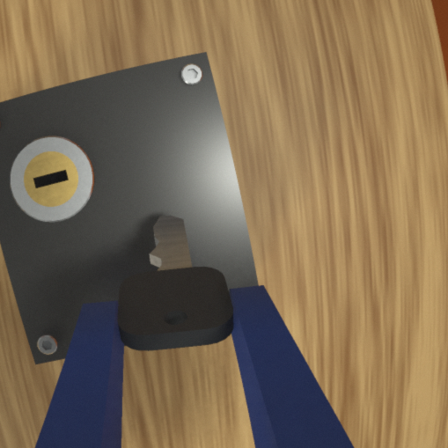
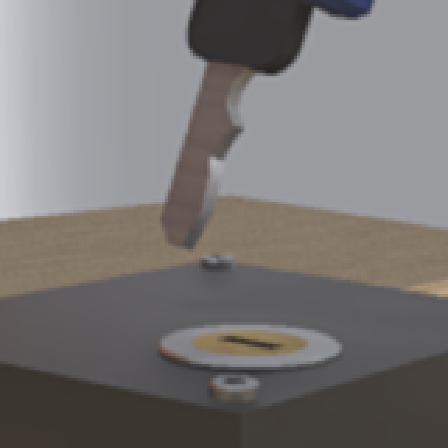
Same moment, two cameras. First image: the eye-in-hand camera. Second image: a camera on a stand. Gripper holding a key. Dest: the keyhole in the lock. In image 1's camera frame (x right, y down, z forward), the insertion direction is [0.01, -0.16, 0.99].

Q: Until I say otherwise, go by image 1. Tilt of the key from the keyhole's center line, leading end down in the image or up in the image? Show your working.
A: Leading end at x=165, y=220
30 mm back along its center line: x=172, y=286
If it were straight, that would be at x=174, y=234
The difference has a component of 53.1 px down in the image
At about 5.23 px/mm, that's 53.1 / 5.23 = 10.2 mm
Its rear end leans asin(10.2 / 30) = 20° that way, so its leading end points up in the image
So: up
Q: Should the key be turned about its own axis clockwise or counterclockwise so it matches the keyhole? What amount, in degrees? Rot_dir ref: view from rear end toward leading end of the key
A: 6 degrees counterclockwise
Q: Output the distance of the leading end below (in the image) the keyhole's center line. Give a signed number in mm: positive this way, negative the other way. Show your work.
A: Leading end at x=165, y=220, keyhole at x=50, y=179
Gap along the axis ≈ 7.0 mm
Pushed straight in, it lands at x=163, y=217
Its miss has a component of 39.5 px down in the image
Scale that way ≈ 3.85 px/mm
Offset = 39.5 / 3.85 = 10.3 mm
So: +10.3
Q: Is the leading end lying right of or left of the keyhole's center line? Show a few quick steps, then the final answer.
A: Leading end at x=165, y=220, keyhole at x=50, y=179
Gap along the axis ≈ 7.0 mm
Pushed straight in, it lands at x=163, y=217
Its miss has a component of 113.5 px right
Scale that way ≈ 3.85 px/mm
Offset = 113.5 / 3.85 = 29.5 mm
So: right
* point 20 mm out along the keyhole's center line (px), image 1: x=35, y=179
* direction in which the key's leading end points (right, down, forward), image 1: [0.01, -0.48, 0.88]
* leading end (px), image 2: x=180, y=247
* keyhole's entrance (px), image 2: x=250, y=342
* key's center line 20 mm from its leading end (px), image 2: x=221, y=111
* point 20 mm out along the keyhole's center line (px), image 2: x=252, y=183
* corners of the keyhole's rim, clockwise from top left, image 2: x=214, y=339, x=229, y=335, x=285, y=346, x=271, y=350
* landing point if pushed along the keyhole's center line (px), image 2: x=180, y=296
